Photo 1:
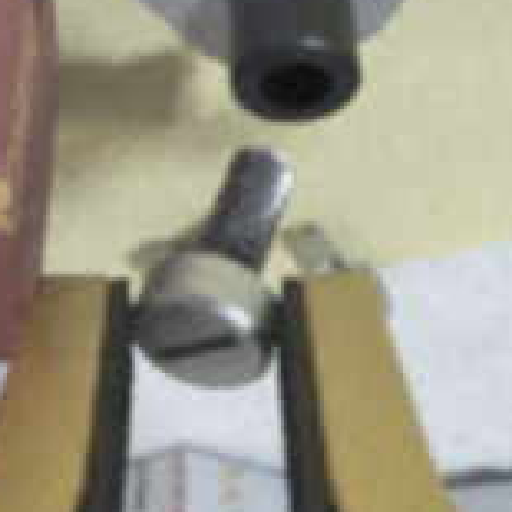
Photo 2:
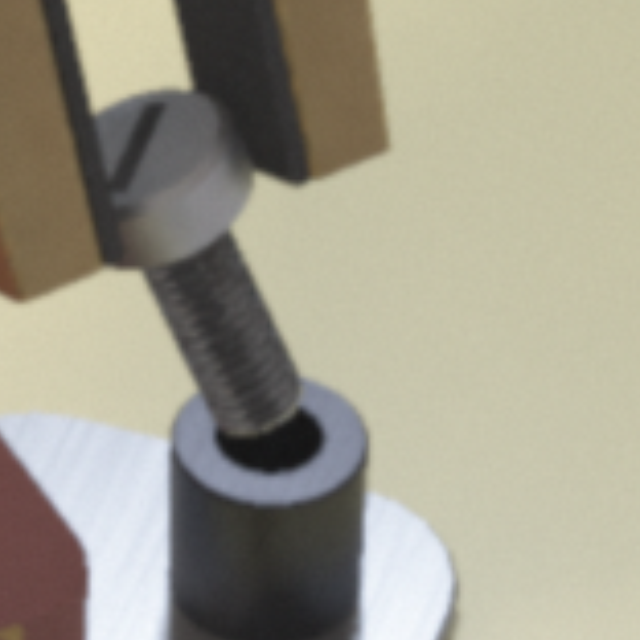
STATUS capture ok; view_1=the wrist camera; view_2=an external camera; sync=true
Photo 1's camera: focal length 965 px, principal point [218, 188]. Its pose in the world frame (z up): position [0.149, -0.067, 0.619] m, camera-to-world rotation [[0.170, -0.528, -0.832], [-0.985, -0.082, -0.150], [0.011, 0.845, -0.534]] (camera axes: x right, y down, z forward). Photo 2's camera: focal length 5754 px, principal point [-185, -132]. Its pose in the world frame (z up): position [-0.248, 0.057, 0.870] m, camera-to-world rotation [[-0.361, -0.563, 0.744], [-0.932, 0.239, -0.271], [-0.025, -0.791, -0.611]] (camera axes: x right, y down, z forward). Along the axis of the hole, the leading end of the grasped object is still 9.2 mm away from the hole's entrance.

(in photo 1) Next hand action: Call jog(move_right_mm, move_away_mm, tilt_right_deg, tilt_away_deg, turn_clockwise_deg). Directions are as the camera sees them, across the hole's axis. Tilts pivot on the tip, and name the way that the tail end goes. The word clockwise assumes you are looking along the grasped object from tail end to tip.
jog(4.6, -3.8, 15, 15, 0)
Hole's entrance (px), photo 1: [295, 86]
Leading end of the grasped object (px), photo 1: [262, 169]
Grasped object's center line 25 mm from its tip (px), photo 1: [203, 329]
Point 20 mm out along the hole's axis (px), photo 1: [305, 229]
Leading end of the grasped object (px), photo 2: [258, 401]
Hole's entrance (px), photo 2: [269, 436]
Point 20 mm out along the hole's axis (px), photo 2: [275, 251]
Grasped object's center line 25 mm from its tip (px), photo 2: [147, 170]
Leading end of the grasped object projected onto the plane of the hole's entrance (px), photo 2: [255, 486]
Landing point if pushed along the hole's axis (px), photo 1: [259, 107]
